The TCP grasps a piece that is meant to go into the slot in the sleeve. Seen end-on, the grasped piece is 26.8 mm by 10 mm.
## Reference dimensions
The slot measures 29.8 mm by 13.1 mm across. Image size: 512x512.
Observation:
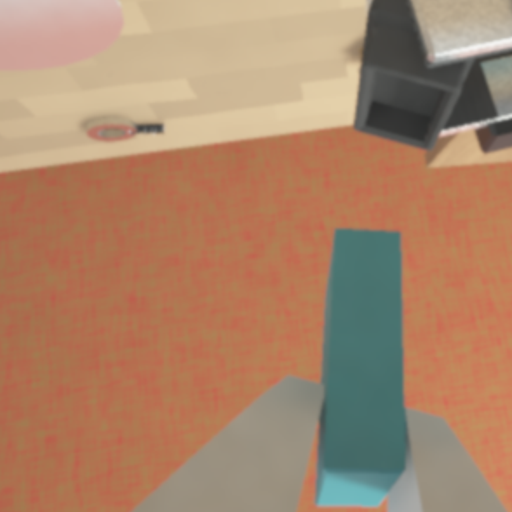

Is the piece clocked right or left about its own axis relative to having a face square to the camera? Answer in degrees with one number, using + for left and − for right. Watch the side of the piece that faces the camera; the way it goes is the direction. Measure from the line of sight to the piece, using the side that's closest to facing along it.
-5
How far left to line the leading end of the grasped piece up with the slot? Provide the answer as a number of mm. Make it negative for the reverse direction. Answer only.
0.3
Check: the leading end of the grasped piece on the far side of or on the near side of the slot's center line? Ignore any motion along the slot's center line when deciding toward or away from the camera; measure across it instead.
Near side
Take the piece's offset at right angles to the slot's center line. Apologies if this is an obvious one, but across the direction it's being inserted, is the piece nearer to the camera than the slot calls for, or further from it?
nearer
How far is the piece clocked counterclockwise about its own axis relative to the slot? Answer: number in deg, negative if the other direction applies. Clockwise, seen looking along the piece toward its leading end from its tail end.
0
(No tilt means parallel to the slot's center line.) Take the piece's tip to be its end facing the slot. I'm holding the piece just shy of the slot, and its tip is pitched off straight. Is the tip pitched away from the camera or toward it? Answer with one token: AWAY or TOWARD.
AWAY
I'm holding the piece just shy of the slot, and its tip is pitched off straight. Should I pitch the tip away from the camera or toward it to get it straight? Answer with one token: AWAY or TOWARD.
TOWARD
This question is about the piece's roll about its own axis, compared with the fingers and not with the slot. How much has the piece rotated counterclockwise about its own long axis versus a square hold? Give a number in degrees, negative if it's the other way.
2
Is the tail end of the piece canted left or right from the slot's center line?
Right
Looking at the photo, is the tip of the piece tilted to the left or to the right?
To the left.
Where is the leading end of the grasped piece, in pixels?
x=359, y=266
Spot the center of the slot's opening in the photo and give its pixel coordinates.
x=400, y=113
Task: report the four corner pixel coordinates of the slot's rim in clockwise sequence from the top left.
x=372, y=72, x=446, y=92, x=422, y=146, x=363, y=129
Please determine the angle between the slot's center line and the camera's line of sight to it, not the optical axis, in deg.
68°
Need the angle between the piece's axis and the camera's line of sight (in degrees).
65°
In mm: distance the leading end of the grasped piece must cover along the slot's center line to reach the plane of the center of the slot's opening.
31.1 mm
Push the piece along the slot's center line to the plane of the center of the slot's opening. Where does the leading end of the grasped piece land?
x=406, y=98
